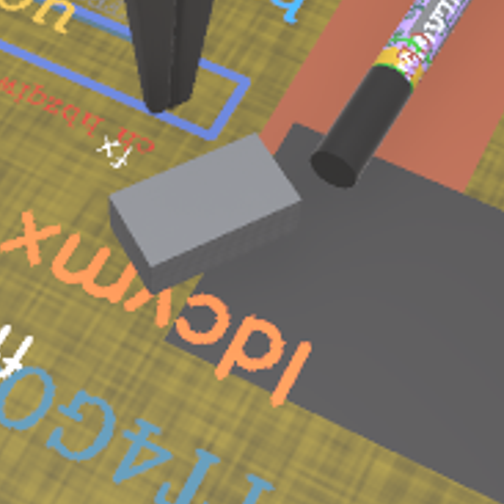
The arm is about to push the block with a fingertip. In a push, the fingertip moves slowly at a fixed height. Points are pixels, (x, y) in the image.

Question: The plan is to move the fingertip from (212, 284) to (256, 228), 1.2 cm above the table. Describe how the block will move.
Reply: It slides, and turns counterclockwise by about 10° (seen from above).
